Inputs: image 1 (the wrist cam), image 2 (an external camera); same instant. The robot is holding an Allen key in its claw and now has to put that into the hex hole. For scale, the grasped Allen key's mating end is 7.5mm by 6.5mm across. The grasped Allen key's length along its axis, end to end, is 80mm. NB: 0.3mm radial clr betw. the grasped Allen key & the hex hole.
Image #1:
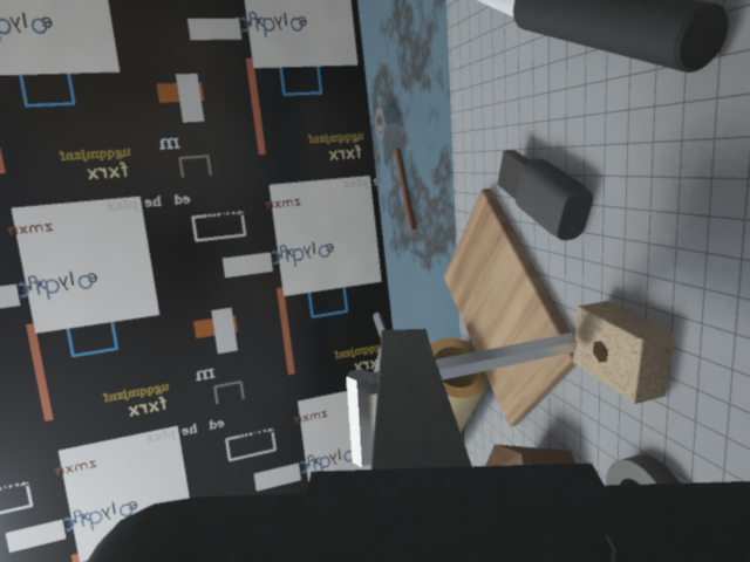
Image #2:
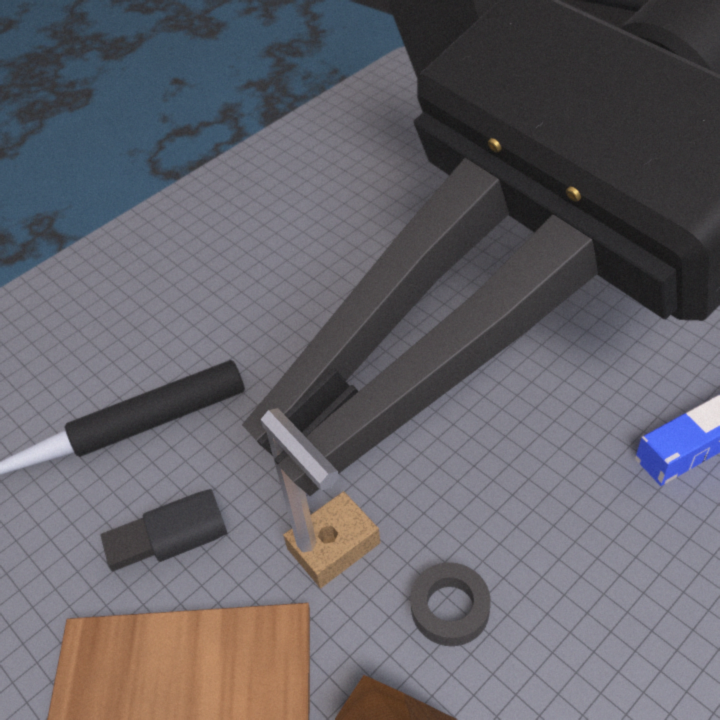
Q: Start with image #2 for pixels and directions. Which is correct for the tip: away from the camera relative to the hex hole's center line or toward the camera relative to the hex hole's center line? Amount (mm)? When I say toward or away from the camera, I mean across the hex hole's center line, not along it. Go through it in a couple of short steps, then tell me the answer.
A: Image #2: tip at (306, 544), hex hole at (328, 534)
Image #1: tip at (571, 342), hex hole at (600, 351)
Let g be the gap along the axis, d the offset away from image #2's camera, and s the offset to the right in image #2
s ≈ -8.6 mm
In image #2 it looks -1.9 mm out along the axis: 0.49 g + 0.87 d + 0.02 s = -1.9
In image #1 it looks 8.1 mm out along the axis: 0.8 g - 0.51 d - 0.32 s = 8.1
Solving: g = 4.0 mm, d = -4.2 mm
Answer: toward, 4.2 mm

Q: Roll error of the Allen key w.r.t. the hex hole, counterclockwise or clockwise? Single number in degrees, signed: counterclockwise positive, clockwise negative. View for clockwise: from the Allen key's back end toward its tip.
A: 0

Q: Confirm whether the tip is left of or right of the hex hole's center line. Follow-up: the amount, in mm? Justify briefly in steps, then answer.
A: Tip at (306, 544), hex hole at (328, 534)
Gap along the axis ≈ 4.0 mm
Pushed straight in, it lands at (308, 549)
Its miss has a component of 22.8 px left
Scale that way ≈ 2.66 px/mm
Offset = 22.8 / 2.66 = 8.6 mm
Answer: left, 8.6 mm
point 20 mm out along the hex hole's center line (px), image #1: (548, 362)
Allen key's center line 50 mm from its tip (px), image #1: (438, 369)
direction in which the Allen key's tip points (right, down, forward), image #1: [0.95, -0.14, 0.28]
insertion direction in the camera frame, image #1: [0.95, -0.14, 0.28]
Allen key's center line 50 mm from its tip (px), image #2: (288, 471)
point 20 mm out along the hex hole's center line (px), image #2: (322, 507)
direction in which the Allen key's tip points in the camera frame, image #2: [0.07, 0.64, 0.76]
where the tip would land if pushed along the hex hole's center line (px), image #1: (581, 340)

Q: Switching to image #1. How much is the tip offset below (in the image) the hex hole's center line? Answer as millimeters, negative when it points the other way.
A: -4.9
